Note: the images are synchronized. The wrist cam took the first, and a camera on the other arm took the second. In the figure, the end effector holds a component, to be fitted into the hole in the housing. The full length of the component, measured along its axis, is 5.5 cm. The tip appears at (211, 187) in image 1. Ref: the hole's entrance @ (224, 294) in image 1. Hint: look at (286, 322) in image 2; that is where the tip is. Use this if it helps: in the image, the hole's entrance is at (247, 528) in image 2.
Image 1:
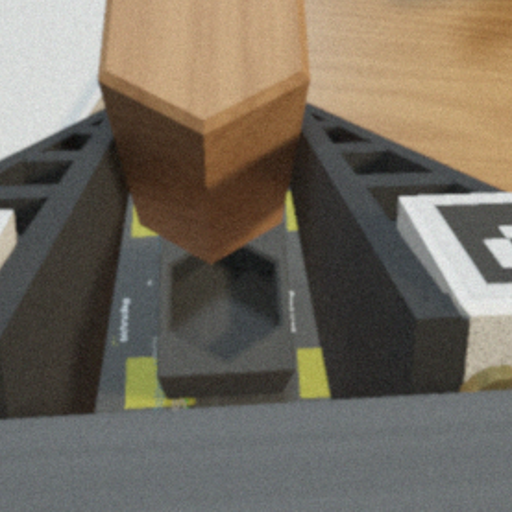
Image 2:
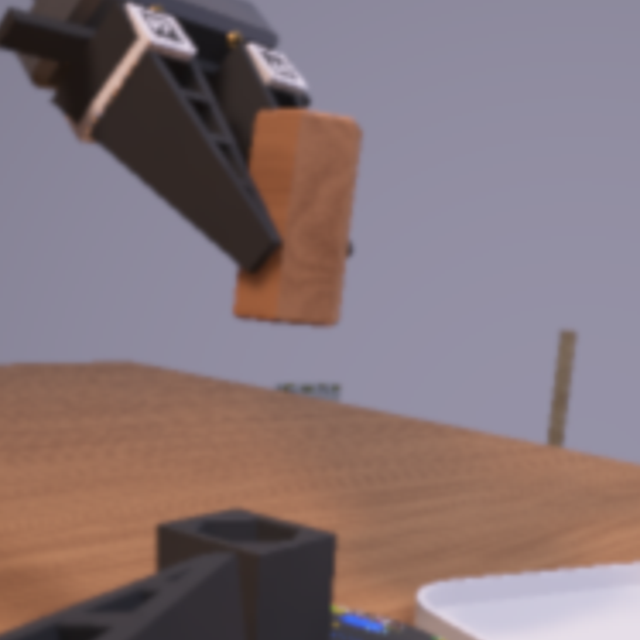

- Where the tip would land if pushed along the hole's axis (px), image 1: (212, 271)
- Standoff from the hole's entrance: 0.0569 m
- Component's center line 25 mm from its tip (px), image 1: (209, 129)
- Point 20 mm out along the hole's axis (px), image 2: (251, 456)
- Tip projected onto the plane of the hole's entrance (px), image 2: (270, 531)
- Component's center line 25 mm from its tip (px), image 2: (297, 228)

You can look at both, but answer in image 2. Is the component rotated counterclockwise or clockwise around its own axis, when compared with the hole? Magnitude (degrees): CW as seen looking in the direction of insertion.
1.5 degrees clockwise

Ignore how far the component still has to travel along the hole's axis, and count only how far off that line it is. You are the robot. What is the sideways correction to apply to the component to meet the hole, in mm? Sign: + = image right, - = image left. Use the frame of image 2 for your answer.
-6.5 mm
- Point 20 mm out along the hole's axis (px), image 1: (225, 272)

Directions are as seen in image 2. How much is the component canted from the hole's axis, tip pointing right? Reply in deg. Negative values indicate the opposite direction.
-0.3

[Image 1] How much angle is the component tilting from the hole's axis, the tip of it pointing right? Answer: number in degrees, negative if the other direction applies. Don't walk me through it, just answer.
0.5
